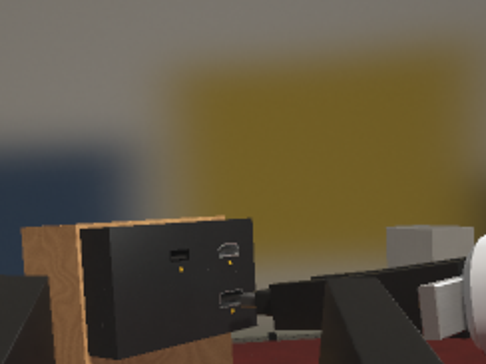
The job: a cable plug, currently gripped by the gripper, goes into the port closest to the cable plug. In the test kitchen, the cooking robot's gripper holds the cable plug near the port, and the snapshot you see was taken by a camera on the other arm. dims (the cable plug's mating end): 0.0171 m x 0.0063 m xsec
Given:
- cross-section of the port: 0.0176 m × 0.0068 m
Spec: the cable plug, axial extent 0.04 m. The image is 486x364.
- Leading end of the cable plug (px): [250, 298]
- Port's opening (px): [231, 298]
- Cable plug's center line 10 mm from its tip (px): [267, 299]
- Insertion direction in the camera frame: [-0.73, -0.02, 0.68]
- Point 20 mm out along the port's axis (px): [264, 299]
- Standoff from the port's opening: 0.0119 m
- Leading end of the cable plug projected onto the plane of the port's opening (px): [231, 298]
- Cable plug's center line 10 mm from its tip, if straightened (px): [267, 299]
